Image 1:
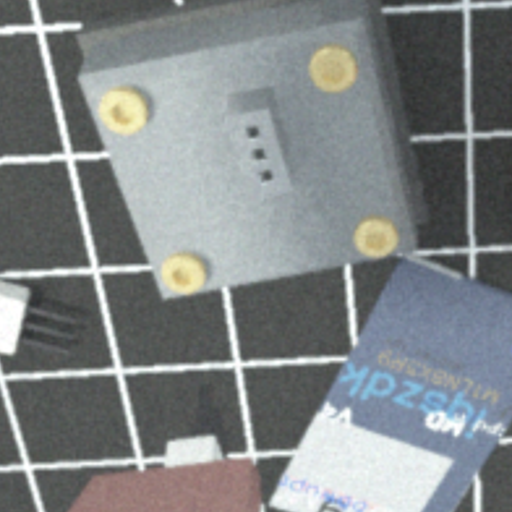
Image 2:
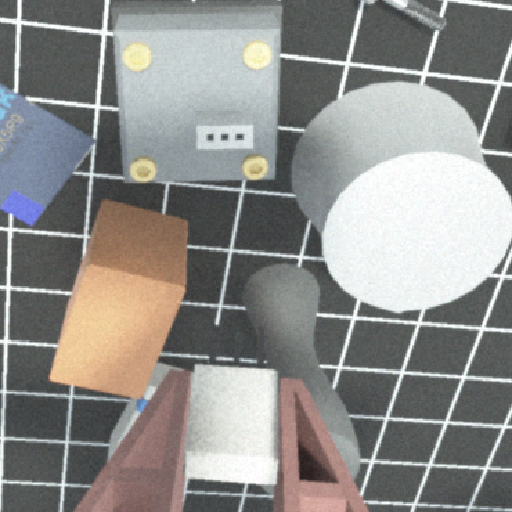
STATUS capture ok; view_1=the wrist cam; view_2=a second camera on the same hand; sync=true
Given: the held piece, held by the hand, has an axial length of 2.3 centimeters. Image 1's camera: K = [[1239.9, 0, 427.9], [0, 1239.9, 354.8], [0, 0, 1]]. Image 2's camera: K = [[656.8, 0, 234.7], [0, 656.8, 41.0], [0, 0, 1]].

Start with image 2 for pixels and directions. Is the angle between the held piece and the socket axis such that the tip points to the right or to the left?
Right

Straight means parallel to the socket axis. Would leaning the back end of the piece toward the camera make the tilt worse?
Yes

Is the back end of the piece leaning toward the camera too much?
Yes

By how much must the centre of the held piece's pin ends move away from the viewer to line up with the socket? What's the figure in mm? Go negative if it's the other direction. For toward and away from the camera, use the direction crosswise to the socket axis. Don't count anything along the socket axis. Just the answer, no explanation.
+0.2
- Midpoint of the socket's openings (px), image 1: (259, 155)
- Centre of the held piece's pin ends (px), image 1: (216, 411)
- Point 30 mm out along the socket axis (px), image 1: (241, 266)
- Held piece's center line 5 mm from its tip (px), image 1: (211, 446)
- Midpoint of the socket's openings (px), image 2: (225, 137)
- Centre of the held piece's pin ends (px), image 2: (238, 328)
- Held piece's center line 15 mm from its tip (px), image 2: (233, 413)
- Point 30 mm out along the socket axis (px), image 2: (230, 215)
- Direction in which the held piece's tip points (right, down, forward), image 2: [0.05, -0.35, 0.93]
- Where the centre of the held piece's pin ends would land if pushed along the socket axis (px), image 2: (225, 136)
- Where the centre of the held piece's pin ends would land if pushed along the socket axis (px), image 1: (257, 155)

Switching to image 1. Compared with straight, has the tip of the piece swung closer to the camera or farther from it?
closer

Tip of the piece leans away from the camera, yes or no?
No
